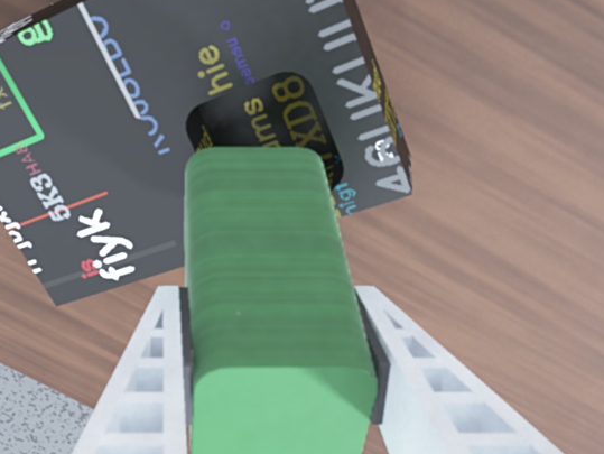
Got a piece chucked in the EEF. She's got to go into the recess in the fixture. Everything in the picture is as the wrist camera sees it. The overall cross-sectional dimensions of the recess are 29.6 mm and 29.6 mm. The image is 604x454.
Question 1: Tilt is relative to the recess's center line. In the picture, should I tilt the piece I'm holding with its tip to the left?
No
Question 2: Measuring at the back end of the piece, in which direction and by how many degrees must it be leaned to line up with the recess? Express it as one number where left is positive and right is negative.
+13°
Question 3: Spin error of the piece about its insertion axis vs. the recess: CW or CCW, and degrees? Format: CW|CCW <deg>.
CW 27
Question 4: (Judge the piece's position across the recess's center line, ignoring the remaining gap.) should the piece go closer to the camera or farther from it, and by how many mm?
closer to the camera, 8.0 mm
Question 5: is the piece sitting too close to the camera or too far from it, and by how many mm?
too far from the camera, 8.0 mm
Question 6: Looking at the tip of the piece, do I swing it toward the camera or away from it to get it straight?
Away
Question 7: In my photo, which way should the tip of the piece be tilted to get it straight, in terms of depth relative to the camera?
Away from the camera
